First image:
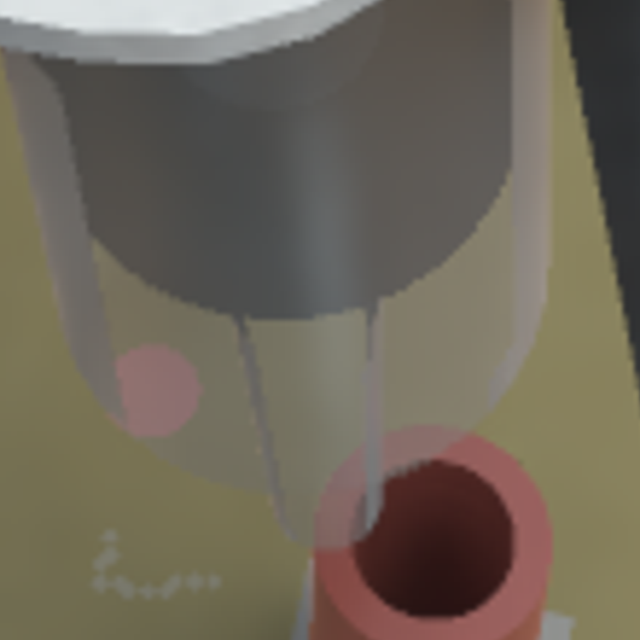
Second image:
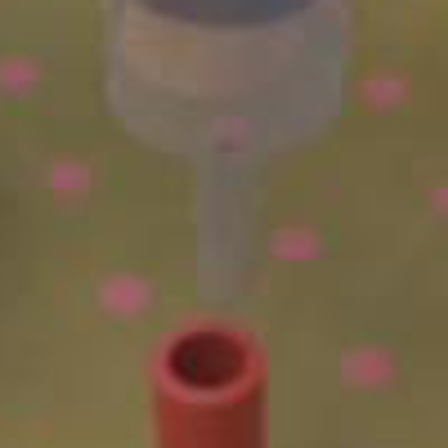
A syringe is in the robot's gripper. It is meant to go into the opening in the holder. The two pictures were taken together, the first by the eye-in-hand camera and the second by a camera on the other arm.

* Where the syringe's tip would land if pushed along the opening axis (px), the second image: (227, 323)
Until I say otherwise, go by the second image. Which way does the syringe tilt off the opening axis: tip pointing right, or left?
Left
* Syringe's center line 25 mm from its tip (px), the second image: (225, 58)
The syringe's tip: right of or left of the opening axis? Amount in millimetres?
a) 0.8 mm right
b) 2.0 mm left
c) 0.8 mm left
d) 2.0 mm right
d
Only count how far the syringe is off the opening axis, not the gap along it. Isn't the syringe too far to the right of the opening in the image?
Yes
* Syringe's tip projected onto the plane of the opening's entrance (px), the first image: (324, 542)
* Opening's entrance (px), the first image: (432, 538)
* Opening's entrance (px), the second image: (207, 360)
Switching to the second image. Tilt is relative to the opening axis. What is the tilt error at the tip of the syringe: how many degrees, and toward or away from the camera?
3° toward the camera
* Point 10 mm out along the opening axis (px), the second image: (203, 281)
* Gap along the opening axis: 4.7 mm
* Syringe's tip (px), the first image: (326, 497)
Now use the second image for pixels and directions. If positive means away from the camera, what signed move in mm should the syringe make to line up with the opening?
-4.2 mm
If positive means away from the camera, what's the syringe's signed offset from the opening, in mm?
+4.2 mm
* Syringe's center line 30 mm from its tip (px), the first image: (289, 154)
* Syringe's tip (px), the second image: (225, 287)
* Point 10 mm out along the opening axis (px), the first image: (442, 440)
